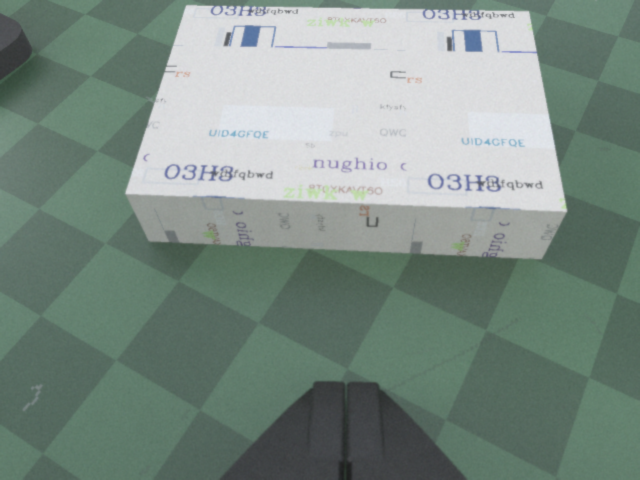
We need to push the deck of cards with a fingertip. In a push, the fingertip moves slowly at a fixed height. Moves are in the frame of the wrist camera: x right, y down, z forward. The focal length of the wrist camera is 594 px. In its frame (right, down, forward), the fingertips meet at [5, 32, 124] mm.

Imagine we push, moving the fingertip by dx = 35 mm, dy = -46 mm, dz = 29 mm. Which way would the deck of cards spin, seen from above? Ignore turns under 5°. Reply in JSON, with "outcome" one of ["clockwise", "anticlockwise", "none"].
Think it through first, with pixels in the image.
The push goes from [346, 395] to [477, 187].
In the image, it goes mostly up.
The center of mass is at [347, 120]. Projected to the push's height, it's at [347, 133].
The push's line passes right of the center of mass.
Pushing up, right of the center of mass, turns it counterclockwise.
Answer: {"outcome": "anticlockwise"}

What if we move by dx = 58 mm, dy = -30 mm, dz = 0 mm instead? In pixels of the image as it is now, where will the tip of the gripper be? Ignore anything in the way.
[623, 253]
